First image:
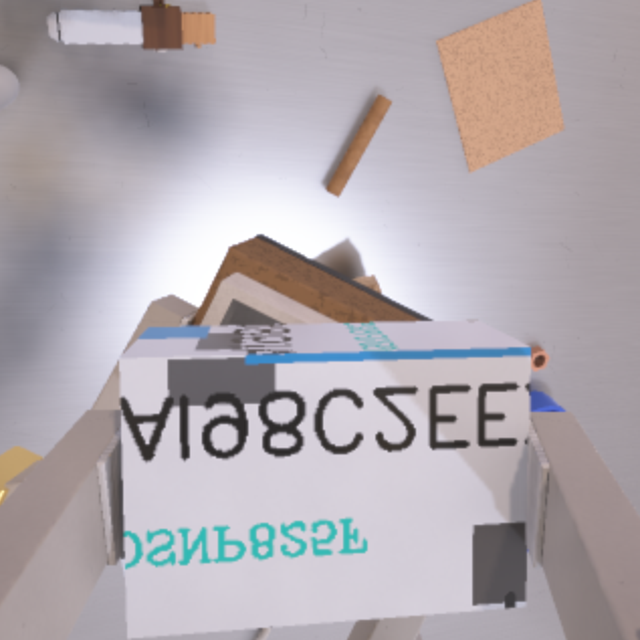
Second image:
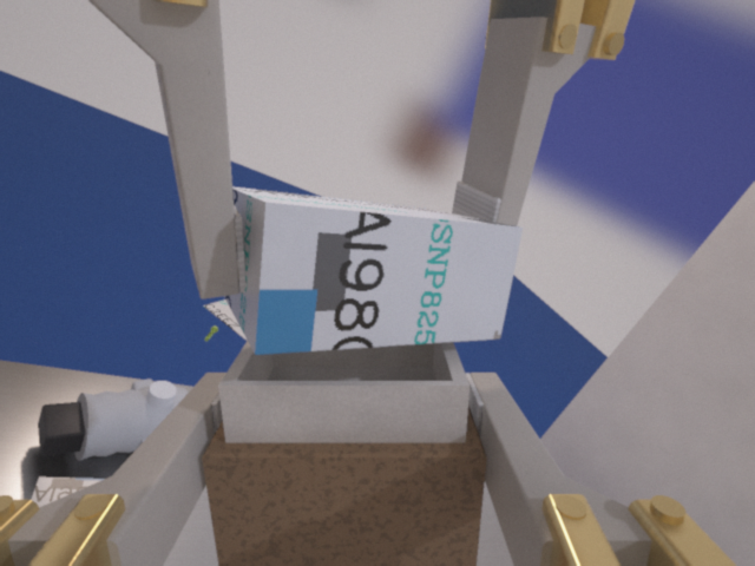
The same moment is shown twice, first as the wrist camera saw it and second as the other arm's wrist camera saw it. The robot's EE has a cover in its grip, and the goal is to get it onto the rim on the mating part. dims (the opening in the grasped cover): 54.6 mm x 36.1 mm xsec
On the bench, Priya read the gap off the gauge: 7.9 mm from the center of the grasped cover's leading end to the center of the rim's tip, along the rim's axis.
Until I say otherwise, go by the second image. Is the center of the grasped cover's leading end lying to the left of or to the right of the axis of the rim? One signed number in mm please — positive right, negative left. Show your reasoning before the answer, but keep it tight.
Leading end at [356, 316], rim at [349, 348]
Gap along the axis ≈ 7.9 mm
Pushed straight on, it lands at [357, 344]
Its miss has a component of 8.2 px right
Scale that way ≈ 3.96 px/mm
Offset = 8.2 / 3.96 = 2.1 mm
Answer: 2.1

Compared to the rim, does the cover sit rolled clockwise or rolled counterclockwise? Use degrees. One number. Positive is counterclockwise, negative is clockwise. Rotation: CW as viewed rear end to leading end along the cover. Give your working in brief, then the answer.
Across its leading end, its midline runs from [235, 319] to [450, 313]
Matched to the rim, that would run from [239, 301] to [472, 330]
So it's rolled about 27° counterclockwise
Answer: 27

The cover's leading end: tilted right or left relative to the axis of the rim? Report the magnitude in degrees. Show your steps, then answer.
Leading end at [356, 316]
20 mm back along its center line: [366, 236]
If it were straight, that would be at [355, 237]
The difference has a component of 11.4 px right
At about 4.22 px/mm, that's 11.4 / 4.22 = 2.7 mm
Its rear end leans asin(2.7 / 20) = 8° that way, so its leading end points left
Answer: 8° left

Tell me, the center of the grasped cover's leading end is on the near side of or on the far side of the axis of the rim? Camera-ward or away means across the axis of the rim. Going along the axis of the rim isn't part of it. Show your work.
The second image: leading end at [356, 316], rim at [349, 348]
The first image: leading end at [319, 433], rim at [308, 424]
Let g be the gap along the axis, d the offset away from the second image's camera, and s the offset to the right in the second image
s ≈ 2.1 mm
In the second image it looks 7.9 mm out along the axis: 0.89 g + 0.45 d = 7.9
In the first image it looks 0.9 mm out along the axis: 0.32 g - 0.94 d + 0.11 s = 0.9
Solving: g = 7.9 mm, d = 2.0 mm
Answer: Far side

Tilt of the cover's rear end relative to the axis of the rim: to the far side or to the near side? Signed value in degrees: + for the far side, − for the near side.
5

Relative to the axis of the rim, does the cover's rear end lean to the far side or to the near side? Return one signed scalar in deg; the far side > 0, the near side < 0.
5
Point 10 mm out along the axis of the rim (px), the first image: [303, 442]
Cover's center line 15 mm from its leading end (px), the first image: [326, 461]
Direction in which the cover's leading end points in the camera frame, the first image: [-0.15, -0.08, 0.99]
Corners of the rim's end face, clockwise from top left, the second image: [260, 320], [445, 320], [469, 385], [218, 385]
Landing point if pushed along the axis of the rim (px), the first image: [322, 419]

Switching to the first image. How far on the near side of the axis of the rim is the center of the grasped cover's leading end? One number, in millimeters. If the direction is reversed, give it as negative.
1.6

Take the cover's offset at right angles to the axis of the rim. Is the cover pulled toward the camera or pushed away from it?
pulled
